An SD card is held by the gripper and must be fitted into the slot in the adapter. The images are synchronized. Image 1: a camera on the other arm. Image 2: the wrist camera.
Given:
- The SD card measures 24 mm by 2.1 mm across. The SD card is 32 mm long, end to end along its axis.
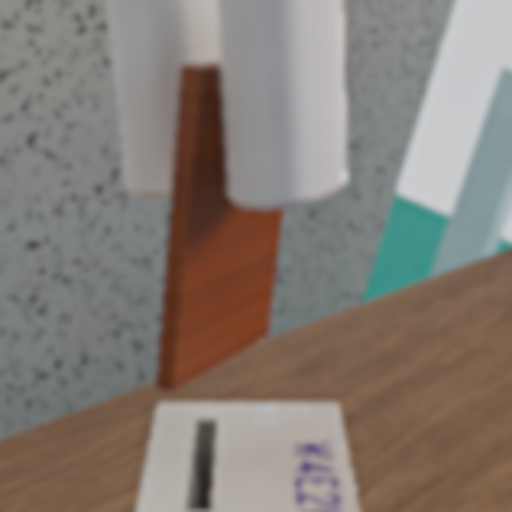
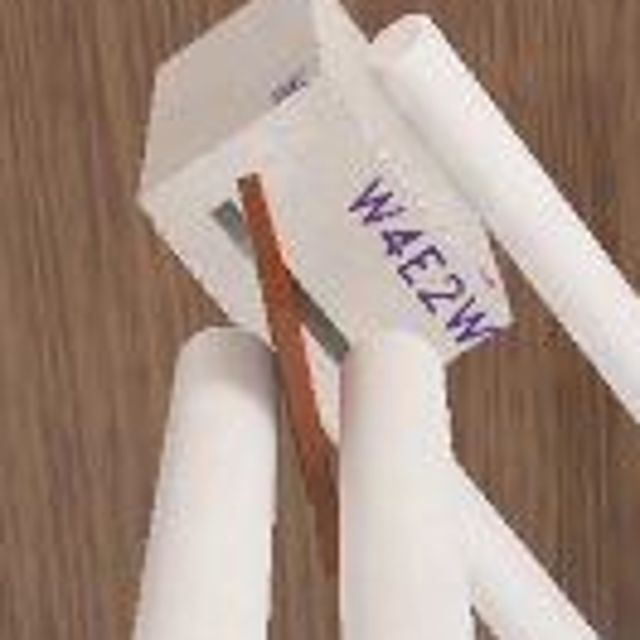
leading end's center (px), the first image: (216, 360)
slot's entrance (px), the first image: (202, 460)
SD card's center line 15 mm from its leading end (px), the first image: (229, 228)
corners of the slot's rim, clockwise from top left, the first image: (195, 418), (217, 418), (211, 511), (185, 511)
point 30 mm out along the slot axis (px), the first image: (197, 189)
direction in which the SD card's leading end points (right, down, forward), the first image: [-0.11, 0.90, 0.42]
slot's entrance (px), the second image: (291, 292)
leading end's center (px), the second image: (271, 288)
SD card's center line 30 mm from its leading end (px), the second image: (309, 436)
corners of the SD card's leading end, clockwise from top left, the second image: (235, 177), (257, 172), (304, 395), (284, 399)
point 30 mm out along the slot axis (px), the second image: (300, 450)
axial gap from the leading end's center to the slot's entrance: 9.8 mm
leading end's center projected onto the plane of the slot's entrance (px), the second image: (269, 244)
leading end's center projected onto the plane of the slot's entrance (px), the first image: (217, 440)

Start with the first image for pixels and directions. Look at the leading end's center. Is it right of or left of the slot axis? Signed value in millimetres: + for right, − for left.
1.7

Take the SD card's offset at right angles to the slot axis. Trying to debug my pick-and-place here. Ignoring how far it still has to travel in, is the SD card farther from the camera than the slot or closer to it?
Farther

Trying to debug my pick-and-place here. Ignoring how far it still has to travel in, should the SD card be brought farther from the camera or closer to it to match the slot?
Closer

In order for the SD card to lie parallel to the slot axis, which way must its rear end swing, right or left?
left

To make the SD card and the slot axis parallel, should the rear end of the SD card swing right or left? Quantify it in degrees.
left, 6 deg

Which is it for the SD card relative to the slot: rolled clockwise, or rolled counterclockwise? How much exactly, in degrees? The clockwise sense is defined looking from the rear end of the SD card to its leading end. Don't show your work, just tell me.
clockwise, 26 deg

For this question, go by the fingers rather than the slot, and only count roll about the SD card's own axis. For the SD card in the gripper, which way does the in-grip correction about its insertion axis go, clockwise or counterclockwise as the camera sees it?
clockwise

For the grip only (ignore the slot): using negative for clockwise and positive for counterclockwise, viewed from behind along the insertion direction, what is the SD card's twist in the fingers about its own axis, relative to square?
12°

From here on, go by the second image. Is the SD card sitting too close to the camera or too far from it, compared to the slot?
Too close

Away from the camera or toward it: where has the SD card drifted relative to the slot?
Toward it

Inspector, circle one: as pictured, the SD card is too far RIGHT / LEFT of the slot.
Left

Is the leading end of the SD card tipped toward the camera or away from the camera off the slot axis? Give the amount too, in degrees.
away, 4 deg

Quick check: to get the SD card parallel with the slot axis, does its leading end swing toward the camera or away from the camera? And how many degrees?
toward, 4 deg
